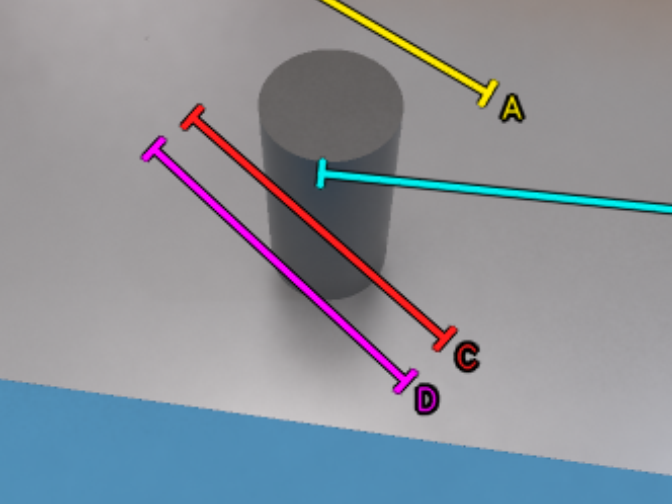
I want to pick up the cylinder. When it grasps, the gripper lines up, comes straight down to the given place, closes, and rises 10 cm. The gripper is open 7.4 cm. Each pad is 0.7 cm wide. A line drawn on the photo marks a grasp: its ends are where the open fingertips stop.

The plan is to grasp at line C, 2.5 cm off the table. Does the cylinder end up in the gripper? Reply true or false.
true
